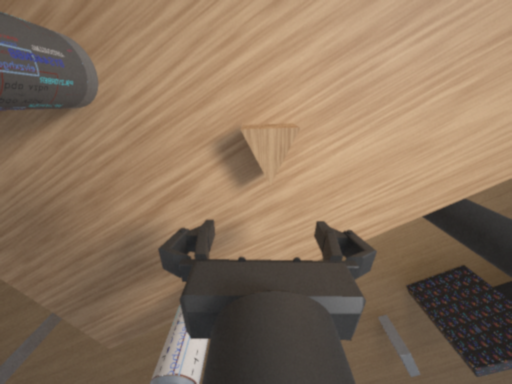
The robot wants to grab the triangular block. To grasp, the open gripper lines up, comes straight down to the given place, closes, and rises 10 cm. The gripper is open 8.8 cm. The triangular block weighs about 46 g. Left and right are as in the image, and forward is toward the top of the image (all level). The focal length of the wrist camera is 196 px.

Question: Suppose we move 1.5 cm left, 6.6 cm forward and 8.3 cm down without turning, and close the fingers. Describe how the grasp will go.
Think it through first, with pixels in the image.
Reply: Open fingertips: [210, 135] and [288, 136]
Their height above the table: 1.4 cm
Way in: a finger hits the triangular block at [294, 133].
Answer: A finger hits the triangular block on the way in.

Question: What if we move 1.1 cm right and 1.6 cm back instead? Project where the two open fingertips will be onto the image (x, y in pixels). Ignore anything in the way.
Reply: [228, 242] and [324, 243]
